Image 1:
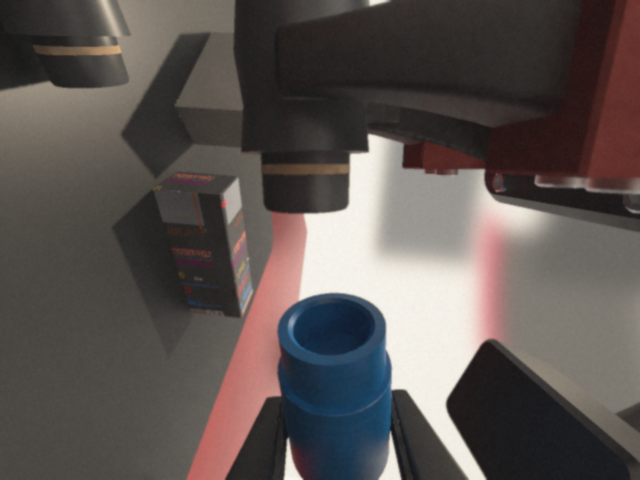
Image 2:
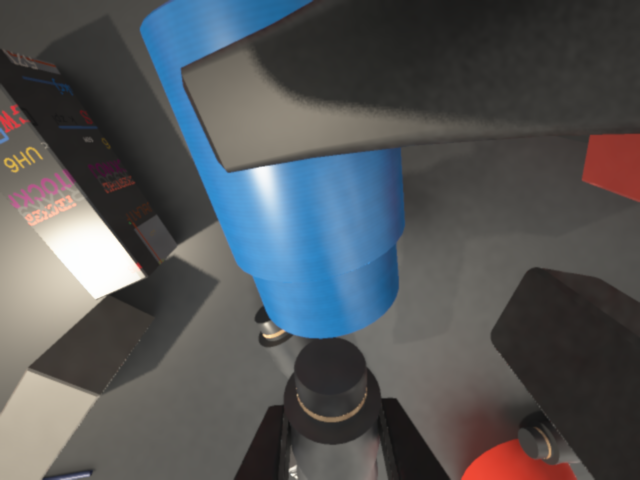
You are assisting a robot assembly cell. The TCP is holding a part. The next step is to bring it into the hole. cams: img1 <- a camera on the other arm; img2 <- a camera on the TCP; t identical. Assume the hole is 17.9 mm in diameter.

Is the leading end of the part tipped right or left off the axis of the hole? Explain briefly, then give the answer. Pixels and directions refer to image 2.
Leading end at [329, 362]
30 mm back along its center line: [334, 437]
If it were straight, that would be at [348, 428]
The difference has a component of 14.6 px left
At about 3.48 px/mm, that's 14.6 / 3.48 = 4.2 mm
Its rear end leans asin(4.2 / 30) = 8° that way, so its leading end points right
Answer: right
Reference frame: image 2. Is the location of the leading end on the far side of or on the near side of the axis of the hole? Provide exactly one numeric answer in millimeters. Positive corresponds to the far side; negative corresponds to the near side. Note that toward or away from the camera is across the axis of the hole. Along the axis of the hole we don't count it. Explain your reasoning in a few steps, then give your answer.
Image 2: leading end at [329, 362], hole at [330, 284]
Image 1: leading end at [306, 207], hole at [331, 322]
Let g be the gap along the axis, d the offset away from image 2's camera, and s the offset to the right in image 2
s ≈ -4.1 mm
In image 2 it looks 18.1 mm out along the axis: 0.78 g - 0.62 d - 0.03 s = 18.1
In image 1 it looks -3.4 mm across the axis (right is positive): -0.99 d - 0.13 s = -3.4
Solving: g = 26.2 mm, d = 4.0 mm
Answer: 4.0
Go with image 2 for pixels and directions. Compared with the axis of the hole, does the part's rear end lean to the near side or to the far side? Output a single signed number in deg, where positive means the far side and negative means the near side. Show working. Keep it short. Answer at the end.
Leading end at [329, 362]
30 mm back along its center line: [334, 437]
If it were straight, that would be at [348, 428]
The difference has a component of 5.4 px to the near side
At about 3.74 px/mm, that's 5.4 / 3.74 = 1.4 mm
Its rear end leans asin(1.4 / 30) = 3° that way, so its leading end points to the far side
Answer: -3
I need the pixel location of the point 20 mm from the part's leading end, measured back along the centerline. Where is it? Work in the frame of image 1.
[304, 101]
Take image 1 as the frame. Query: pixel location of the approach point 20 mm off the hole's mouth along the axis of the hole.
[325, 241]
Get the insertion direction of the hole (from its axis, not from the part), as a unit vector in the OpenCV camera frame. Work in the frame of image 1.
[0.07, 0.92, 0.38]
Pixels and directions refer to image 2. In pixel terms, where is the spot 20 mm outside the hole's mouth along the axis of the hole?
[346, 355]
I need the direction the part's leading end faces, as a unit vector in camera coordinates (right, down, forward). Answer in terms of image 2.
[-0.06, -0.90, -0.44]
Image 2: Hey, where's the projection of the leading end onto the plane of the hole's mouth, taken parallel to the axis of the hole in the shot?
[306, 277]
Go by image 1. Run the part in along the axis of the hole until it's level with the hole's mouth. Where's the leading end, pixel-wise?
[316, 311]
